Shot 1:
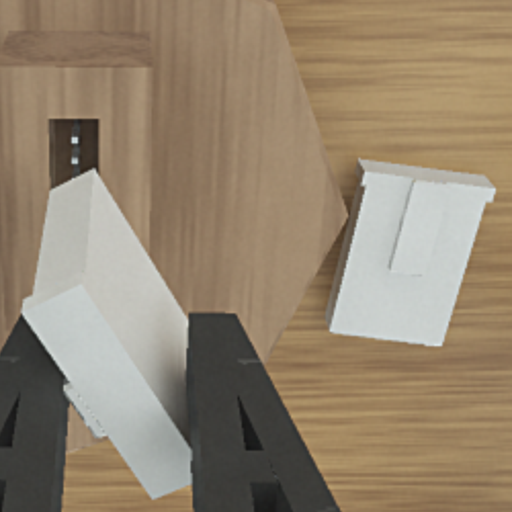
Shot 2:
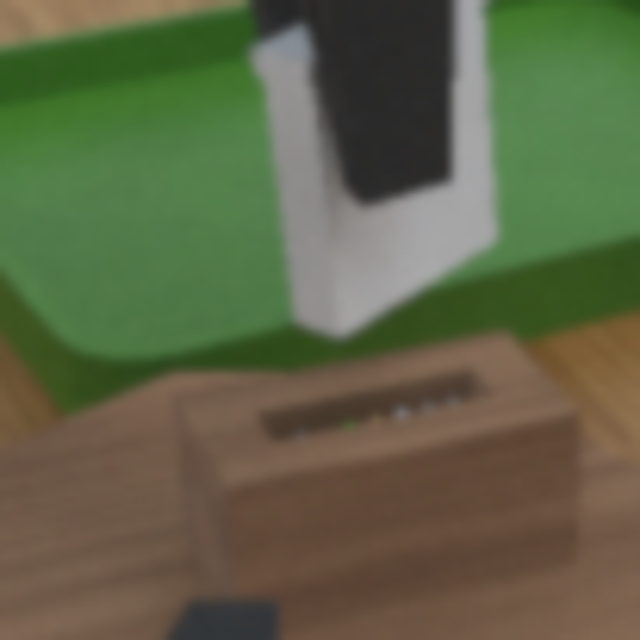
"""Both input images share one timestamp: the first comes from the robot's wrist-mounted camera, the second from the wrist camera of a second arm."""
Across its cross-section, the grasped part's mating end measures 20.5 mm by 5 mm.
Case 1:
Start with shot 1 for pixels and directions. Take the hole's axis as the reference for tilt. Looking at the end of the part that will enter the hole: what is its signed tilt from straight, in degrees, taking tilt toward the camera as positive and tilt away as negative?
3°

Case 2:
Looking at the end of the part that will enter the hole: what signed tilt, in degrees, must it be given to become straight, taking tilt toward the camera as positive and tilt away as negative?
-3°

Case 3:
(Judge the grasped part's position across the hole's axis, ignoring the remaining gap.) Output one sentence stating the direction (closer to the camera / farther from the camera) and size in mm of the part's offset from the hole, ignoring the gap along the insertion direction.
The part is 0.9 mm closer to the camera.

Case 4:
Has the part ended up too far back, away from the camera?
No

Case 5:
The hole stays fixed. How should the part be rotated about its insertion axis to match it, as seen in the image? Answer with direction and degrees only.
clockwise 29 degrees

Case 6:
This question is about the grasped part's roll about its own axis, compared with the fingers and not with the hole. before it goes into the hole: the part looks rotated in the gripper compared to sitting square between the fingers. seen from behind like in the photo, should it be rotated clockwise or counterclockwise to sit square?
clockwise

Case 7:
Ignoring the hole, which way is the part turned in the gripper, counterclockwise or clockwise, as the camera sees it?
It's turned counterclockwise in the gripper.
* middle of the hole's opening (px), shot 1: (74, 206)
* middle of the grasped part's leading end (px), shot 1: (122, 258)
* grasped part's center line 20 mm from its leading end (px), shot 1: (119, 371)
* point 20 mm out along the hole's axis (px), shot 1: (65, 286)
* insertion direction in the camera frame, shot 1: [0.01, -0.42, 0.91]
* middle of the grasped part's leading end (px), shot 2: (399, 282)
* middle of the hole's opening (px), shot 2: (376, 404)
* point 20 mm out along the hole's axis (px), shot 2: (369, 198)
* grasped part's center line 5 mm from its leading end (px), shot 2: (394, 228)
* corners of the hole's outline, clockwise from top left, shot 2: (254, 413), (472, 368), (496, 395), (273, 442)
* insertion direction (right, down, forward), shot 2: [0.00, 0.85, 0.52]
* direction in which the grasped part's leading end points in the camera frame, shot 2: [0.06, 0.84, 0.54]
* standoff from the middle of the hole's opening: 14.5 mm
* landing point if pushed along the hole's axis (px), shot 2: (403, 432)
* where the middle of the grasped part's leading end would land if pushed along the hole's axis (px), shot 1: (123, 203)

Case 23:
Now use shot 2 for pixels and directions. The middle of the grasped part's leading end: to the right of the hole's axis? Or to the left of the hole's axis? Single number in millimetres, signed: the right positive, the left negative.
+2.3

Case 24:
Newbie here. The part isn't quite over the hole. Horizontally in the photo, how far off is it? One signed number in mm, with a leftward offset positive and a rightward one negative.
-2.3 mm
